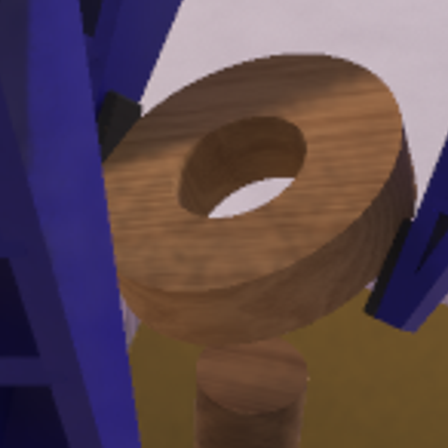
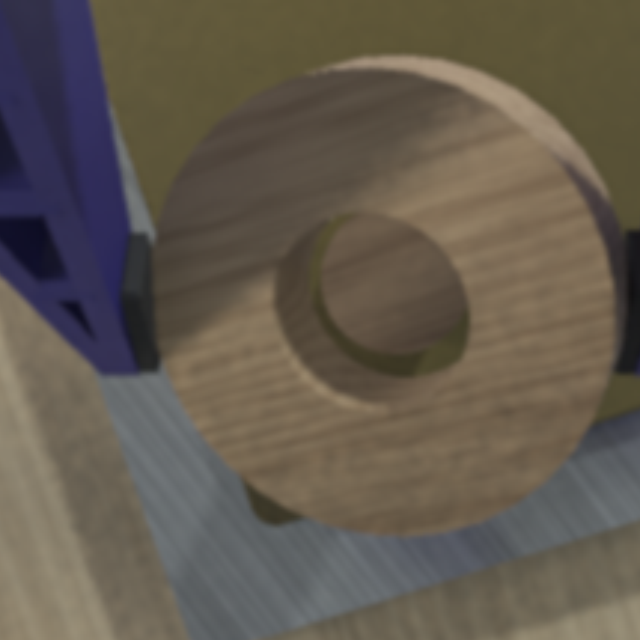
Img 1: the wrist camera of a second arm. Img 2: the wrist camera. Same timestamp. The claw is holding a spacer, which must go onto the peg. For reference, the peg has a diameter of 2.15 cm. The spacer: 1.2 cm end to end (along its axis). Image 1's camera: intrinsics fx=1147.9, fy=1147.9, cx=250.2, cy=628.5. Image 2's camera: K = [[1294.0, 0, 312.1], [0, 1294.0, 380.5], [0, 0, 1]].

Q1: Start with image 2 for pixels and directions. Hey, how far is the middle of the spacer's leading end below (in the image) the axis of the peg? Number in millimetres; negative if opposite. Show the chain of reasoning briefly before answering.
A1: Leading end at (399, 286), peg at (396, 278)
Gap along the axis ≈ 33.8 mm
Pushed straight on, it lands at (396, 278)
Its miss has a component of 0.5 px toward the top of the picture
Scale that way ≈ 7.07 px/mm
Offset = 0.5 / 7.07 = 0.1 mm
Answer: -0.1
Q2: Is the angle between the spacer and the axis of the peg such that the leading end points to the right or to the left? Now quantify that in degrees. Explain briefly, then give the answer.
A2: Leading end at (399, 286)
10 mm back along its center line: (374, 308)
If it were straight, that would be at (400, 289)
The difference has a component of 25.9 px to the left
At about 9.23 px/mm, that's 25.9 / 9.23 = 2.8 mm
Its tail end leans asin(2.8 / 10) = 16° that way, so its leading end points to the right
Answer: right, 16°
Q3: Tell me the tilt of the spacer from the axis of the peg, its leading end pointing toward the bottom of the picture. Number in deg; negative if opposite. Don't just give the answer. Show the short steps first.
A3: Leading end at (399, 286)
10 mm back along its center line: (374, 308)
If it were straight, that would be at (400, 289)
The difference has a component of 19.6 px toward the bottom of the picture
At about 9.22 px/mm, that's 19.6 / 9.22 = 2.1 mm
Its tail end leans asin(2.1 / 10) = 12° that way, so its leading end points toward the top of the picture
Answer: -12
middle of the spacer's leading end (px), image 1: (262, 225)
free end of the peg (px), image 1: (251, 371)
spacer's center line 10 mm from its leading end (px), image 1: (243, 177)
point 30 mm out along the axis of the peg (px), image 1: (260, 244)
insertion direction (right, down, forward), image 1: [-0.05, 0.53, 0.85]
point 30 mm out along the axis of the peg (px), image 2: (398, 285)
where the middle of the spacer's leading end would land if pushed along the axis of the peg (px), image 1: (252, 371)
